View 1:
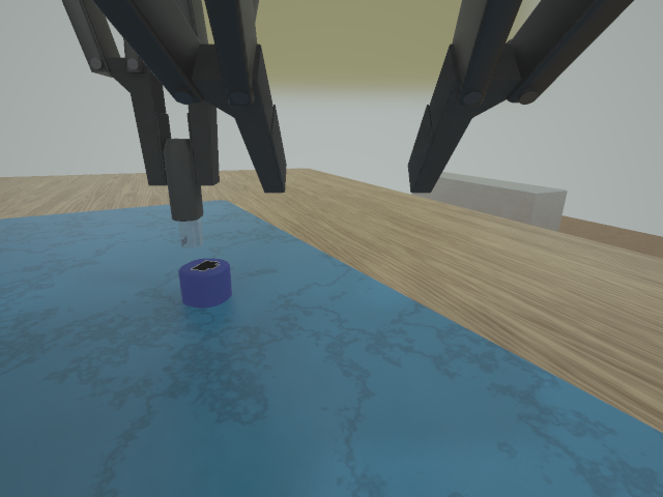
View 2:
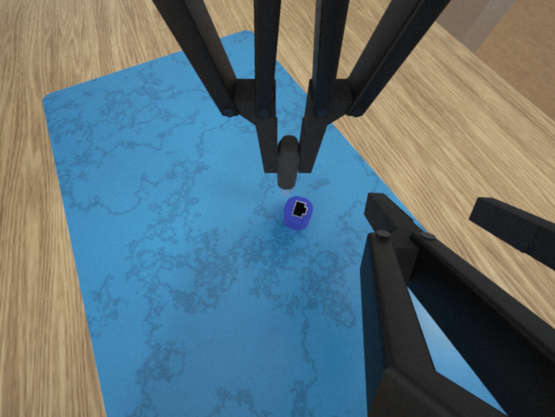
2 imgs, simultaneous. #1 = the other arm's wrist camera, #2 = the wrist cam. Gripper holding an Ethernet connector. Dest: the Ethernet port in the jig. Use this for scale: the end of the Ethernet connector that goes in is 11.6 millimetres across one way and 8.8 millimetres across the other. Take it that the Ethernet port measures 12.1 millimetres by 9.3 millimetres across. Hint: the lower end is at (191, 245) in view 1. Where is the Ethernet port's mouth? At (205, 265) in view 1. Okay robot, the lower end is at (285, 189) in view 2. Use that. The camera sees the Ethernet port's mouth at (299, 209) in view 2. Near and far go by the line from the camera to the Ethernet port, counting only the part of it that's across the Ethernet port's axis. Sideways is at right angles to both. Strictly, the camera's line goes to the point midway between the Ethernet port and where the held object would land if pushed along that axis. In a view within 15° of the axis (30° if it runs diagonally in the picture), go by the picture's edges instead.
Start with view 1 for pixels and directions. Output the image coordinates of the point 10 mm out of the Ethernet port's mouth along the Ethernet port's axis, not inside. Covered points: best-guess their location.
(203, 246)

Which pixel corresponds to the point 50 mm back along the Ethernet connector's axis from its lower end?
(180, 146)

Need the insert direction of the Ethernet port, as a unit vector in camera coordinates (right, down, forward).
[-0.01, 0.95, 0.31]

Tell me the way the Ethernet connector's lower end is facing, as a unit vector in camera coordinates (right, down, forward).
[-0.02, 0.95, 0.32]

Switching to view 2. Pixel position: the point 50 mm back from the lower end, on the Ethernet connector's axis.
(289, 147)

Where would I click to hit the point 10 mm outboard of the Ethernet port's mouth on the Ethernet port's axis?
(300, 203)

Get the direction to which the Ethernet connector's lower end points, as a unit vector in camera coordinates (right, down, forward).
[-0.01, 0.40, 0.92]

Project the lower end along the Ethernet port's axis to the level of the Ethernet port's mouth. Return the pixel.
(285, 192)

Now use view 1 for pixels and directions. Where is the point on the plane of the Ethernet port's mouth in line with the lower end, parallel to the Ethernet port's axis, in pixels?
(192, 256)

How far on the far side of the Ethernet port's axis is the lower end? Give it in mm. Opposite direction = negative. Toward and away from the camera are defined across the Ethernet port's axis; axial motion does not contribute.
+16.9

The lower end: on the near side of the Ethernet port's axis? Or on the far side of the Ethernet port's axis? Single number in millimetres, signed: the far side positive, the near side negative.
+16.9

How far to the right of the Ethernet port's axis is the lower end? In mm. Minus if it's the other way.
-5.5

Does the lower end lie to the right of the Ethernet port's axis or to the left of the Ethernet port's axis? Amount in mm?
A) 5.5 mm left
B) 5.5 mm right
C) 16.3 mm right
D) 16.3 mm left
A

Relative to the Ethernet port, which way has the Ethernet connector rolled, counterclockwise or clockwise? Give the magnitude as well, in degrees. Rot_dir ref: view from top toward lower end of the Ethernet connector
counterclockwise, 18°

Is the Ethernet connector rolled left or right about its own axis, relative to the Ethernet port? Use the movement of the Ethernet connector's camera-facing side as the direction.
right

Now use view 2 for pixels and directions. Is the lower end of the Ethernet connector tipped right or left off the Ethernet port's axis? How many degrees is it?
0°
